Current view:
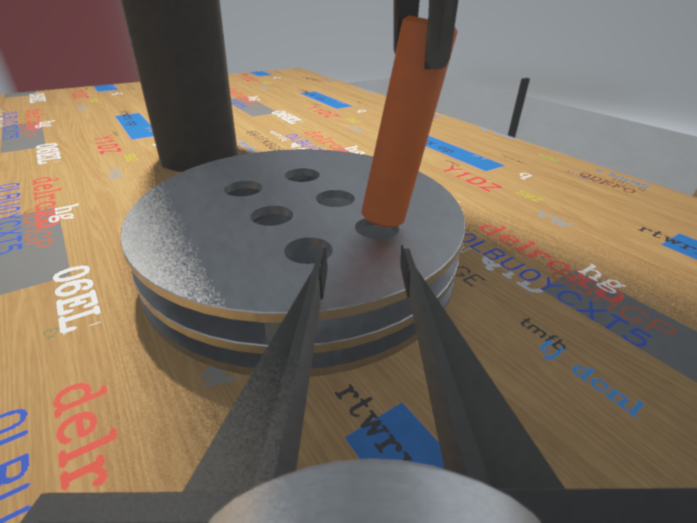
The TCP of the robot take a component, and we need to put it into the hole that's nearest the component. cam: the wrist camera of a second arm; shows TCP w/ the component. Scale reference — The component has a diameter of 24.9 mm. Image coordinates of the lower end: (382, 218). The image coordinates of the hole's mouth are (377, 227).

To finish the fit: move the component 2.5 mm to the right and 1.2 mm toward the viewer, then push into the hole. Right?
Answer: Not yet. That move goes the wrong way. Tilt the component's back end 9 degrees to the left and 5 degrees toward the viewer, pivoting on its lower end. Shift the component 2.5 mm to the left and 1.2 mm toward the viewer. Then guide it straight in.
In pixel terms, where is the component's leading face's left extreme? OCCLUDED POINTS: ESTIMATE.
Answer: (363, 215)
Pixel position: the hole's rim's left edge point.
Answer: (354, 225)
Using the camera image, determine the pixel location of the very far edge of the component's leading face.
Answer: (382, 211)
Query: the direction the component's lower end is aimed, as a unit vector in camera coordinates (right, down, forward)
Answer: [-0.18, 0.85, 0.50]
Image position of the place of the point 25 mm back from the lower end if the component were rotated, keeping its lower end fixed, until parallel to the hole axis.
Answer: (385, 176)
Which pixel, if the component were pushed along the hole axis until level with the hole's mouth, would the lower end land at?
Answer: (381, 226)
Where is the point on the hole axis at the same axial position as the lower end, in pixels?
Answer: (377, 219)
